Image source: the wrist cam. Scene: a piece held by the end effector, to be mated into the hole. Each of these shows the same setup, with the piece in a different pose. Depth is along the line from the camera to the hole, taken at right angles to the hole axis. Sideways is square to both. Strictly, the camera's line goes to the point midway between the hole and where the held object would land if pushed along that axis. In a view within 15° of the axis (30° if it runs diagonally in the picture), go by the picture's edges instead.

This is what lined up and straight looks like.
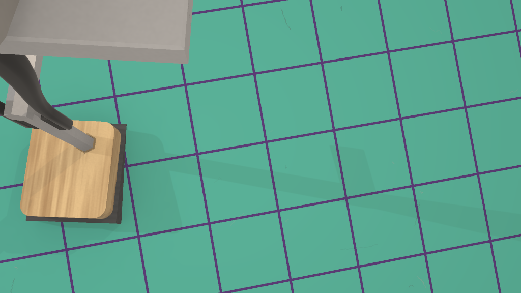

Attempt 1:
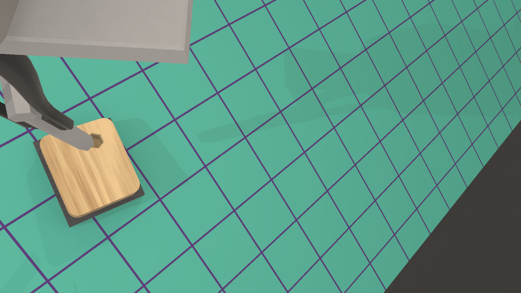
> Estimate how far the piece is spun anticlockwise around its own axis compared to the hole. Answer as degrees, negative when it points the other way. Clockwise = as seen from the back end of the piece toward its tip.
-8.9

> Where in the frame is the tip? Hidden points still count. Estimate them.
[85, 143]

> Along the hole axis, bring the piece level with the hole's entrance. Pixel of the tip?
[84, 157]

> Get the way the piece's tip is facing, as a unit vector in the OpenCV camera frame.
[-0.06, 0.21, 0.98]

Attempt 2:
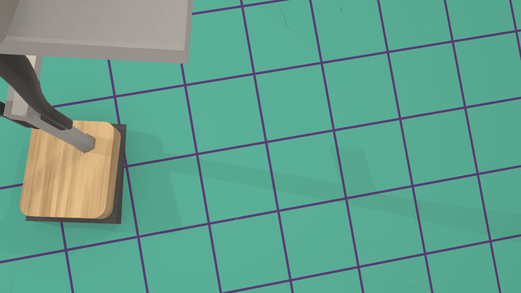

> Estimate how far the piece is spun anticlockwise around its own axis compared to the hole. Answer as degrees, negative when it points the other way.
0.0

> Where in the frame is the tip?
[86, 143]

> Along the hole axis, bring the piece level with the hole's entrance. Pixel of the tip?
[86, 143]

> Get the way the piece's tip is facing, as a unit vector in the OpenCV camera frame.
[-0.06, 0.21, 0.98]

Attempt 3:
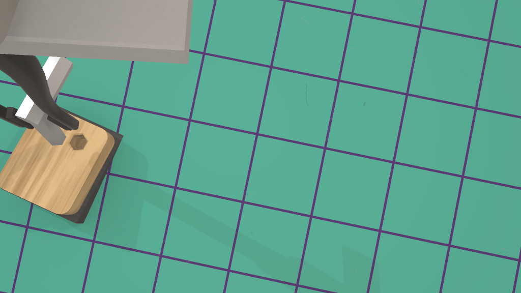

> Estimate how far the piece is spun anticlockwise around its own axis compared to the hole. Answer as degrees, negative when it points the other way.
3.1

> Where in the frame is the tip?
[56, 137]

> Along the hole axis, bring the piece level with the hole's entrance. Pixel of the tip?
[65, 142]

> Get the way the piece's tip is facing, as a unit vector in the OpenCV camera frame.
[-0.35, 0.14, 0.93]

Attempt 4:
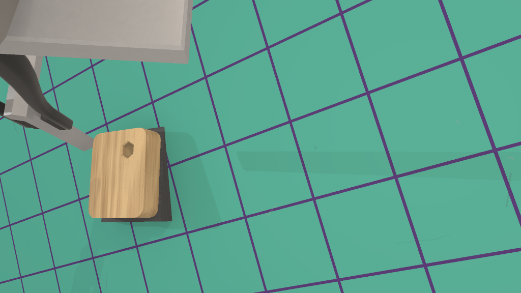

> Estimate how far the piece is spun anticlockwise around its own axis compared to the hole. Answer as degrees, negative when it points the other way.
-2.2

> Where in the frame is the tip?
[85, 143]

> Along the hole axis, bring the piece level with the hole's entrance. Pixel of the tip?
[121, 150]

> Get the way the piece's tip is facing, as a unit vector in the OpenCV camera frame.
[-0.06, 0.21, 0.98]

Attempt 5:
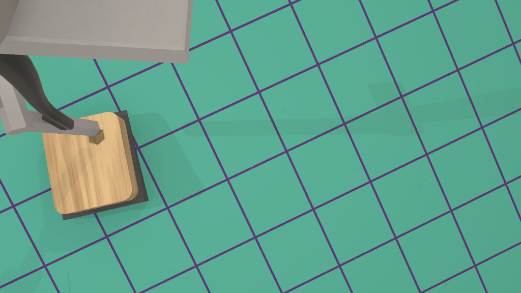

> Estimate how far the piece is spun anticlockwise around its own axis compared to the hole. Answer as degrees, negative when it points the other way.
6.4

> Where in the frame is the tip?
[92, 128]

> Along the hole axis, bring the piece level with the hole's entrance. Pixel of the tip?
[101, 131]

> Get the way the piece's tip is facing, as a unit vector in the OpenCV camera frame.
[0.01, 0.00, 1.00]

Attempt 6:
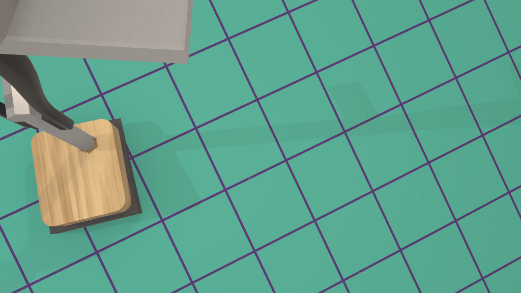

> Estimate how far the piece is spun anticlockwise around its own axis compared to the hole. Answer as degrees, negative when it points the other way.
0.0

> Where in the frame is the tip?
[85, 142]

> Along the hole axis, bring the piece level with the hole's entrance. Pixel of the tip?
[88, 143]

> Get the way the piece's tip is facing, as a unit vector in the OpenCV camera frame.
[-0.06, 0.20, 0.98]

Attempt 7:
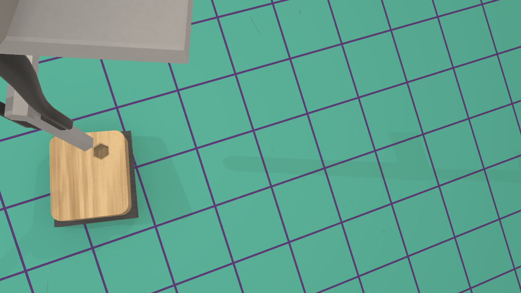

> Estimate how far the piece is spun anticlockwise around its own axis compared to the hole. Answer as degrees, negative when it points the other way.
-5.1

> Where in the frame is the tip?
[85, 143]

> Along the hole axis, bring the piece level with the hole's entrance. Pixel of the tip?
[99, 153]

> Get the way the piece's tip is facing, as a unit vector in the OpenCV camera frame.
[-0.06, 0.21, 0.98]
